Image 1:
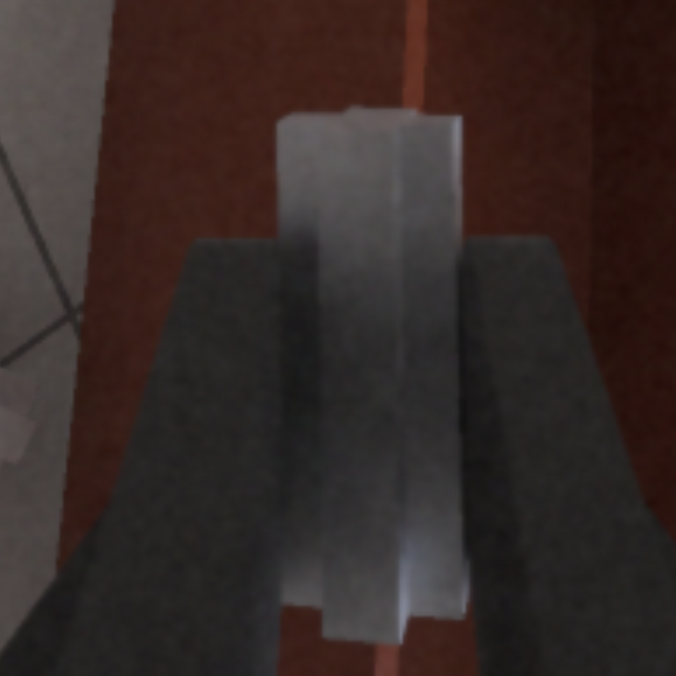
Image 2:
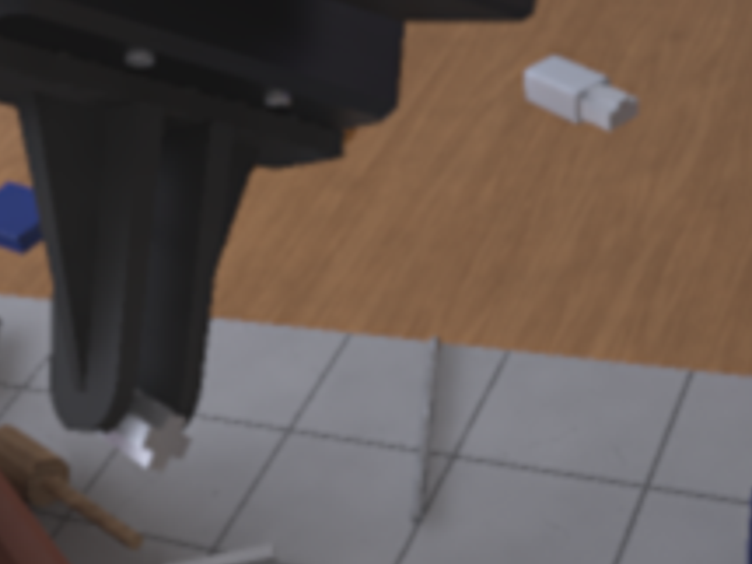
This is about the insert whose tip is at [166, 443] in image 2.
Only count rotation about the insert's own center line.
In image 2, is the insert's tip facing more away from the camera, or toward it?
Toward
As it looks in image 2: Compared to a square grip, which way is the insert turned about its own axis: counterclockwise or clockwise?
Clockwise
